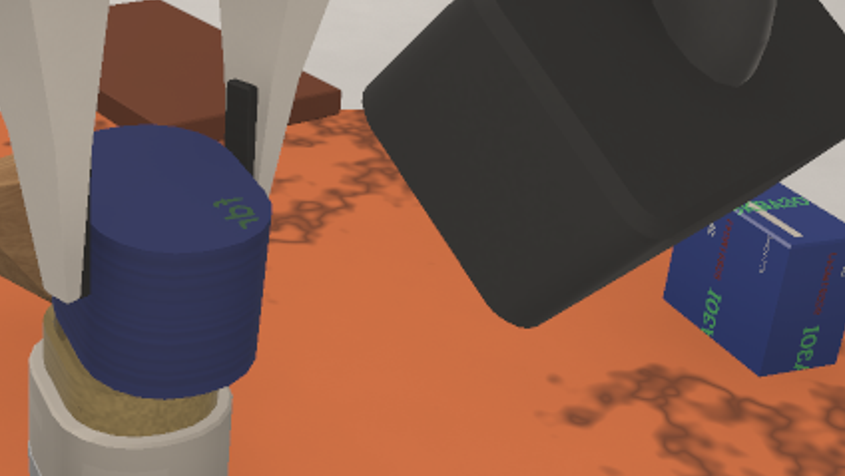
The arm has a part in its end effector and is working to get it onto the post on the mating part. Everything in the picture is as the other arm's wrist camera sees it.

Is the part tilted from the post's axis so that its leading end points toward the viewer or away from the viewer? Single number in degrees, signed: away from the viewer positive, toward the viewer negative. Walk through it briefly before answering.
If it were straight, the part would be seen about 59° from end-on
It's seen about 54° from end-on
Its top leans 59 - 54 = 5° toward the viewer, so its leading end points away from the viewer
So: 5
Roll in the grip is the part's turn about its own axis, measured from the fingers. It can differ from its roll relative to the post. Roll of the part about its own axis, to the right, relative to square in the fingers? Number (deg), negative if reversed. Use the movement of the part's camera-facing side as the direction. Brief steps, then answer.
Across its leading end, its midline runs from (67, 340) to (233, 308)
Square in the fingers, that would run from (84, 358) to (216, 292)
So it's rolled about 21° to the left
So: -21
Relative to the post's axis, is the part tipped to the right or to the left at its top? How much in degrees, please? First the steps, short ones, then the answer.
Leading end at (153, 324)
20 mm back along its center line: (159, 229)
If it were straight, that would be at (156, 224)
The difference has a component of 2.8 px to the right
At about 5.81 px/mm, that's 2.8 / 5.81 = 0.5 mm
Its top leans asin(0.5 / 20) = 1° that way, so its leading end points to the left
So: Right, 1°
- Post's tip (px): (130, 336)
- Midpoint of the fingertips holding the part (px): (159, 258)
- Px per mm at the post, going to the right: 5.6
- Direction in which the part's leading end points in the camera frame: [-0.10, 0.87, 0.48]
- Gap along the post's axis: 3.2 mm
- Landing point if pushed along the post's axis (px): (152, 339)
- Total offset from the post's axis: 4.1 mm
